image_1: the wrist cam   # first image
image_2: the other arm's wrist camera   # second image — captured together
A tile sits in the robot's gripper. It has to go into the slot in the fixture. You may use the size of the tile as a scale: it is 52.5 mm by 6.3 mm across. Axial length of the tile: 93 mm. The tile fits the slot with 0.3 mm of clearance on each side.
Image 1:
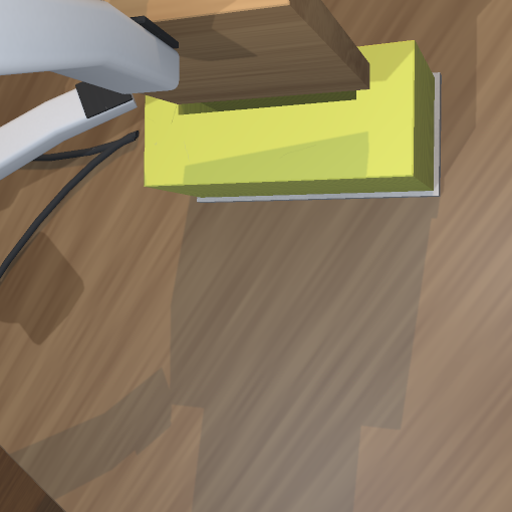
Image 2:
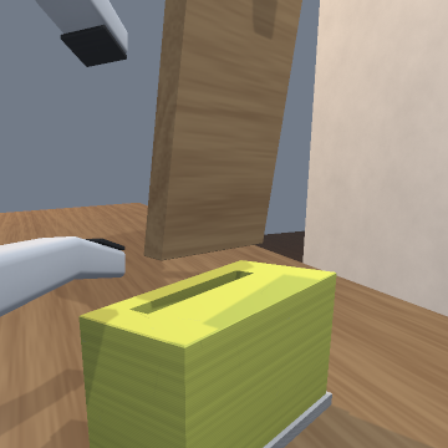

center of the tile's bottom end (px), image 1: (268, 85)
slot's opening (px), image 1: (262, 95)
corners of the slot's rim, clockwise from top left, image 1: (178, 92), (356, 73), (356, 99), (178, 115)
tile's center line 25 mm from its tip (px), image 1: (242, 71)
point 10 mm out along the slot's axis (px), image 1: (250, 88)
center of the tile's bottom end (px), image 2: (209, 249)
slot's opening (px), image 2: (198, 289)
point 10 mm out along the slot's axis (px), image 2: (197, 256)
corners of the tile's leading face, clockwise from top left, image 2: (143, 256), (246, 240), (262, 243), (161, 260)
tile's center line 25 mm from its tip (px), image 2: (220, 163)
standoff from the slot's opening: 11 mm
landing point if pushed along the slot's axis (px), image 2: (209, 285)
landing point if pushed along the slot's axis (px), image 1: (281, 94)

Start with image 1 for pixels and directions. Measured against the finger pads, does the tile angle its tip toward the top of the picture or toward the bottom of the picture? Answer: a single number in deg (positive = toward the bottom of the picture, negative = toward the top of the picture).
-5

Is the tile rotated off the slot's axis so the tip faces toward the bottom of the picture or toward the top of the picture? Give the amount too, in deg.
up, 5°

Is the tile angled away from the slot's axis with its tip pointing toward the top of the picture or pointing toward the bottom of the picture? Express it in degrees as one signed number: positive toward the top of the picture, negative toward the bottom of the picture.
5

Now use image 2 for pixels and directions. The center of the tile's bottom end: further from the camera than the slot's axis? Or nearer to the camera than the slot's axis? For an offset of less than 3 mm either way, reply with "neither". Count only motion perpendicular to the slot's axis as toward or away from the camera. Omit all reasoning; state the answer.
further
